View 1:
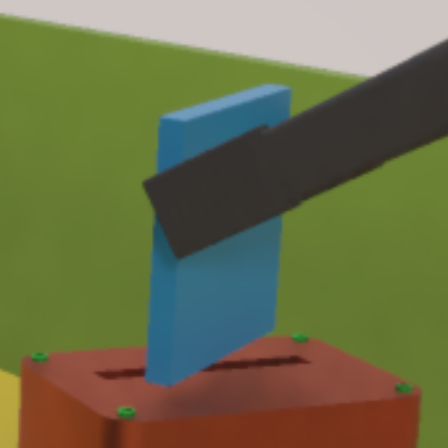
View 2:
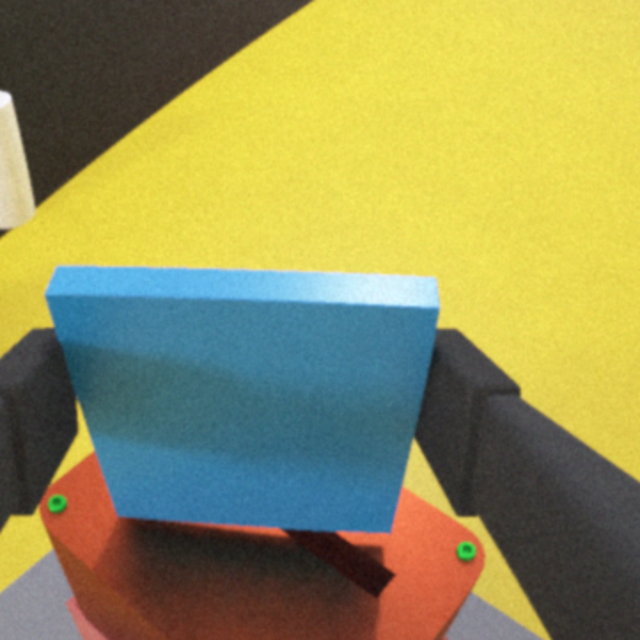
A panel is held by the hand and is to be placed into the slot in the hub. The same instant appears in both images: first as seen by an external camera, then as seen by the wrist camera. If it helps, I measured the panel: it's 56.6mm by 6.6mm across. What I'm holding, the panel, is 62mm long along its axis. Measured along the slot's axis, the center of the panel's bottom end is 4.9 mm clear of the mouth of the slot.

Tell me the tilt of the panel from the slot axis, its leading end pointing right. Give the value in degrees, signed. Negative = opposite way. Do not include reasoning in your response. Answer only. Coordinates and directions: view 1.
-0.1
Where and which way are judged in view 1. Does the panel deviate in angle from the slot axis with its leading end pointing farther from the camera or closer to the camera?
farther
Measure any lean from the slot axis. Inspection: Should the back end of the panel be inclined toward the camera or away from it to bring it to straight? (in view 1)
The back end should be inclined 2.7° away from the camera.
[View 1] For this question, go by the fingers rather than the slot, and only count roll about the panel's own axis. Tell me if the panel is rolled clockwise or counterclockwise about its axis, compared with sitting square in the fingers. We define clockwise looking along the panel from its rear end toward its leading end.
clockwise
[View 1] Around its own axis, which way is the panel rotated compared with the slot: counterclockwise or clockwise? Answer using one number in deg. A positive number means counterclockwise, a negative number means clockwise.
35.5
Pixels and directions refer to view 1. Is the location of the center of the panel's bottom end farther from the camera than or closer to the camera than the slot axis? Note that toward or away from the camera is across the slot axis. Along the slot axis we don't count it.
closer
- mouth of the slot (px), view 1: (204, 367)
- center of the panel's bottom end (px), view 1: (212, 355)
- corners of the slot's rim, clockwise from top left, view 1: (92, 371), (297, 355), (312, 363), (105, 379)
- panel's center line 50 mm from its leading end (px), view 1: (225, 152)
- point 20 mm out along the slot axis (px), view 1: (209, 288)
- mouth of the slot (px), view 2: (279, 510)
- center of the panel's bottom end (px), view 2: (253, 513)
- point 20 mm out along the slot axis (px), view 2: (283, 454)
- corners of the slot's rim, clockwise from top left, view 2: (172, 449), (194, 431), (396, 574), (376, 598)
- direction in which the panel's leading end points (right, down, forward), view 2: [0.05, 0.67, 0.74]
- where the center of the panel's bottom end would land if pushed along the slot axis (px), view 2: (253, 525)
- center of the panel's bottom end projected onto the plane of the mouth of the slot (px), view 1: (211, 374)
